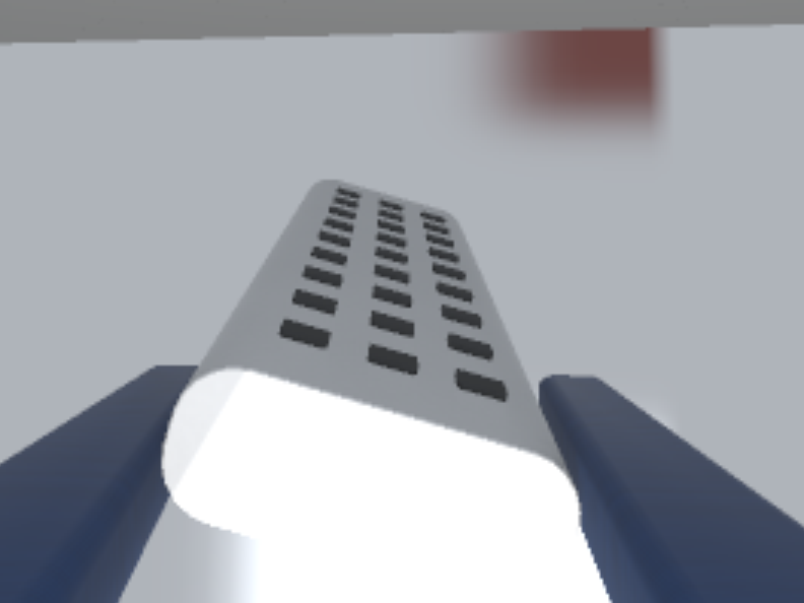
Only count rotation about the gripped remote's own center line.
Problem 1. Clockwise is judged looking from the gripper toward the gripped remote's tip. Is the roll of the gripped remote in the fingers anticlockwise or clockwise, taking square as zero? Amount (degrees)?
clockwise, 15°
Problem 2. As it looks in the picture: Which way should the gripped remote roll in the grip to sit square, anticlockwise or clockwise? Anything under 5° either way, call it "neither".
anticlockwise
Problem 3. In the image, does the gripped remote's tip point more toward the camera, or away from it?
away
